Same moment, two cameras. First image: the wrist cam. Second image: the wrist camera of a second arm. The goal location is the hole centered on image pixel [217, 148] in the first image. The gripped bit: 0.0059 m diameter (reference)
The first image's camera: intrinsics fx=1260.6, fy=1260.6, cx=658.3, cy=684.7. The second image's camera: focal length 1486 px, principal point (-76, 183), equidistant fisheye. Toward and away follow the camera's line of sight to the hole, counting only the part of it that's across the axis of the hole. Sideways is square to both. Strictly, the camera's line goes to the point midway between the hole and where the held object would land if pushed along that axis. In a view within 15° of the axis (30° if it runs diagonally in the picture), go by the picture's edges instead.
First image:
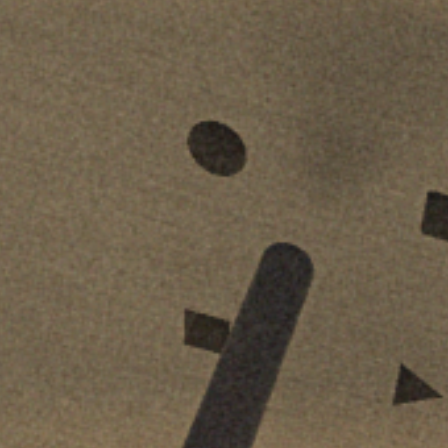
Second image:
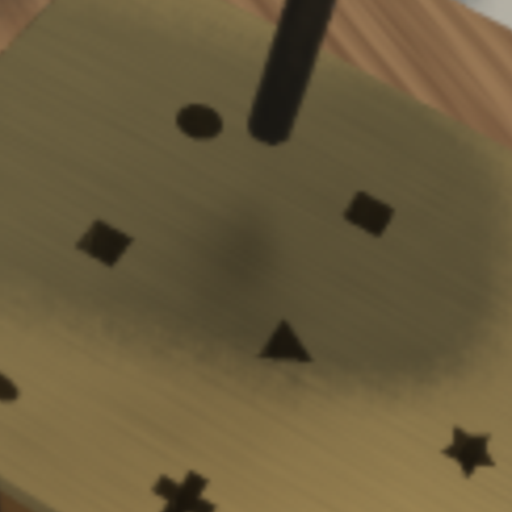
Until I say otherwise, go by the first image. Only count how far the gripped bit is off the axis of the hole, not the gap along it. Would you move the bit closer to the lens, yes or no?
Yes
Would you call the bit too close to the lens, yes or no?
No
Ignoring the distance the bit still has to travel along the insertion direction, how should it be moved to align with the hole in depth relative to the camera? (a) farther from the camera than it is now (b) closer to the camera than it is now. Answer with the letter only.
b
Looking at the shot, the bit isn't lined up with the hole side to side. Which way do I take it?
Left
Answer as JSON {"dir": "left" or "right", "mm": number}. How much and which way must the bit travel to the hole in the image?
{"dir": "left", "mm": 11}
